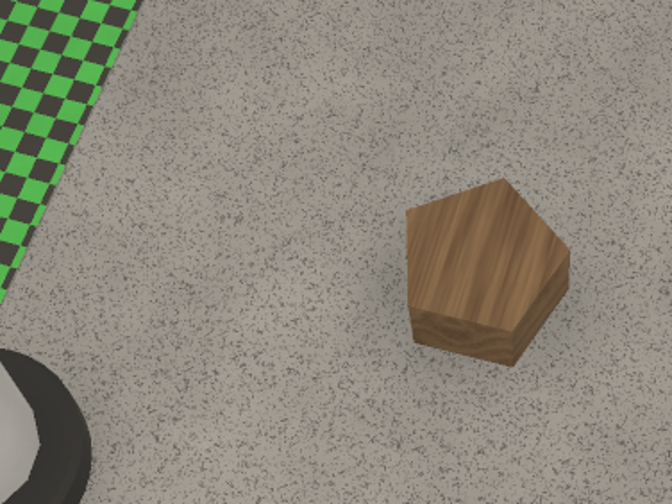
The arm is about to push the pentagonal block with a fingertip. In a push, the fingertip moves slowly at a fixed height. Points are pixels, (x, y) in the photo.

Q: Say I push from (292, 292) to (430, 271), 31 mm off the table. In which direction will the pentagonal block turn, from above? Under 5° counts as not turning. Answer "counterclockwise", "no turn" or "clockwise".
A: no turn
